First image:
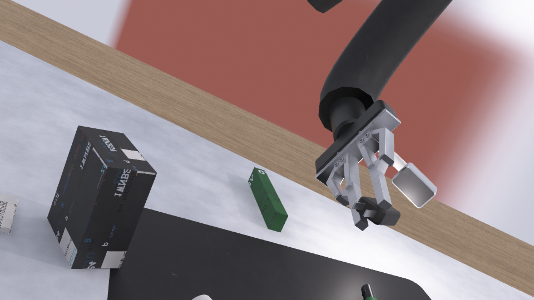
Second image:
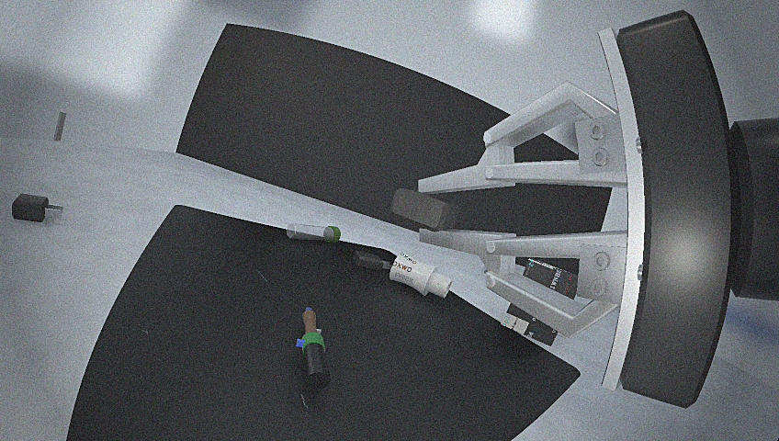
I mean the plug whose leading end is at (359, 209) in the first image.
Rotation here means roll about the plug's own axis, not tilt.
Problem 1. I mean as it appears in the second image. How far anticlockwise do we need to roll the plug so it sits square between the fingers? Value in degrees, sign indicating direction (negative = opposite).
+20
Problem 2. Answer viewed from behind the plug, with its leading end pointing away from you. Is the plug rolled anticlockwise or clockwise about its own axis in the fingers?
clockwise
